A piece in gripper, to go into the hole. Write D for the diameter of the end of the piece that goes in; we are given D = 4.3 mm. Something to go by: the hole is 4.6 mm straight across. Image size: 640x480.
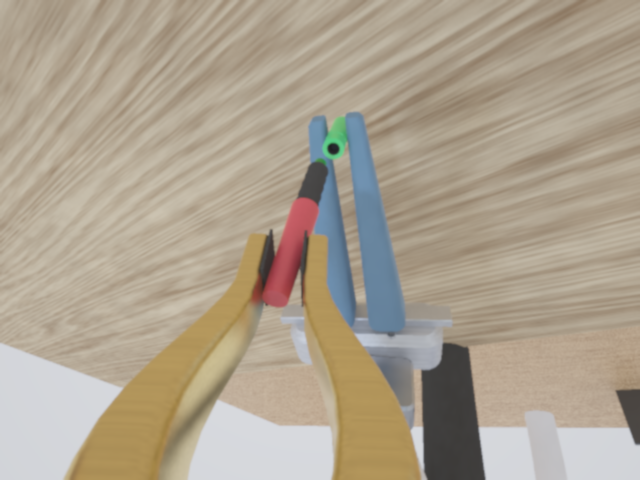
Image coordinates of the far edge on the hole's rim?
(331, 154)

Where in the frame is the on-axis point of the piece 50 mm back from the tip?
(286, 264)

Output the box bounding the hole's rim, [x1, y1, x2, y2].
[327, 142, 339, 154]

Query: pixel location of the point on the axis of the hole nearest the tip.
(329, 160)

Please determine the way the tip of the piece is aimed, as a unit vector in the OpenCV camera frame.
[0.17, -0.66, 0.73]

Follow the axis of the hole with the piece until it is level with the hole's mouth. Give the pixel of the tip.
(325, 151)

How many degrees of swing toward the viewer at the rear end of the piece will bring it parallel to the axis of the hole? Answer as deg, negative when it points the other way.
7

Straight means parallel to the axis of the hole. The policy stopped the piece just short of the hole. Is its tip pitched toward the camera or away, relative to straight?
Its tip is pitched toward the camera.

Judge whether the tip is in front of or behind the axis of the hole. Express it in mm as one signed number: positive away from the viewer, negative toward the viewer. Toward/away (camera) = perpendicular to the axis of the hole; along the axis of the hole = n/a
2.0

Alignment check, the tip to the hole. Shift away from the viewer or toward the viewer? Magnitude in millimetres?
Toward, 2.0 mm

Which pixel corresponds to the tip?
(320, 163)

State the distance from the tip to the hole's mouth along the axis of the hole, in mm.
11.5 mm

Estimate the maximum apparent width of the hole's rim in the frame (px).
12 px

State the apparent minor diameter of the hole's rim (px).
12 px

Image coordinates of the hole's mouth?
(333, 148)
